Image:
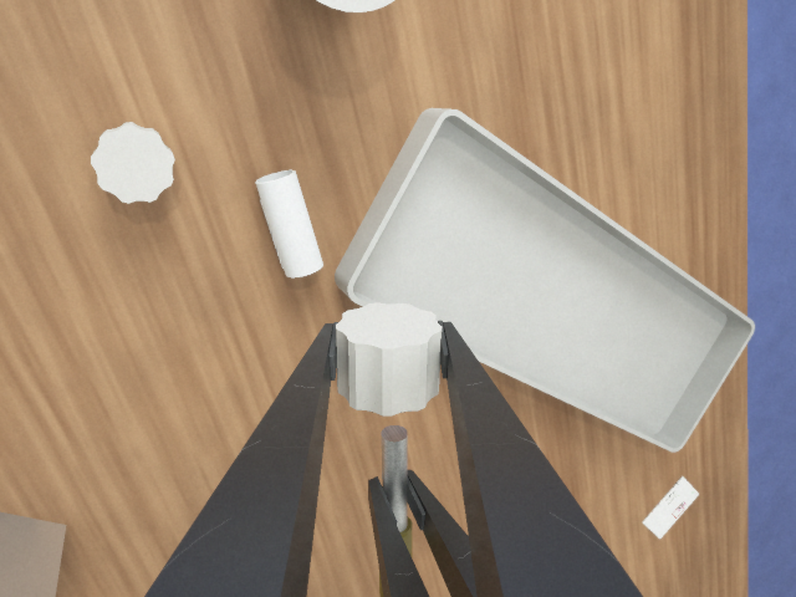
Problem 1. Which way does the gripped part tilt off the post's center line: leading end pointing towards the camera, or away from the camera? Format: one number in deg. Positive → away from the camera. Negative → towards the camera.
-3
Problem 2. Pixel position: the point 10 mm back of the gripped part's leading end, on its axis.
[388, 356]
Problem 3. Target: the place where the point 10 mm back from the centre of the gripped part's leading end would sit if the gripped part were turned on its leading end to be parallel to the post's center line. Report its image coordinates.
[387, 356]
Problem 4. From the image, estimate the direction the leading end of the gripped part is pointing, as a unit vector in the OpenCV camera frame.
[-0.01, 0.92, 0.40]
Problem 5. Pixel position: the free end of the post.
[394, 433]
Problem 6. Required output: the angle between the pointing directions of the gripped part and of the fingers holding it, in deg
93
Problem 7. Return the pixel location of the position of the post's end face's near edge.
[394, 441]
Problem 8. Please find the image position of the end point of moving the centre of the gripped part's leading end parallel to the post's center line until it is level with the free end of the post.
[389, 441]
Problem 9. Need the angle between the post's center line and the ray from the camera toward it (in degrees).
52
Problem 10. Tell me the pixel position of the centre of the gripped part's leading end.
[388, 387]
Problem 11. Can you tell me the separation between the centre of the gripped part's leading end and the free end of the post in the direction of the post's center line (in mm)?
18.9
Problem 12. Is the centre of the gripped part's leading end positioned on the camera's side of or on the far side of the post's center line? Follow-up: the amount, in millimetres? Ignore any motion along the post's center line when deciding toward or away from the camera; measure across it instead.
3.8 mm to the camera's side
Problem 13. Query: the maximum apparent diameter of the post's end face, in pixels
26
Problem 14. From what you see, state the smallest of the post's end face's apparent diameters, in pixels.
17
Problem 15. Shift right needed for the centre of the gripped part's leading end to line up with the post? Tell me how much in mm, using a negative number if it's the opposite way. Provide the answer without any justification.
1.6
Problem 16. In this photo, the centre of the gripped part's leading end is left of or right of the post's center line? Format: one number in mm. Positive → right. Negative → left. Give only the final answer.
-1.6
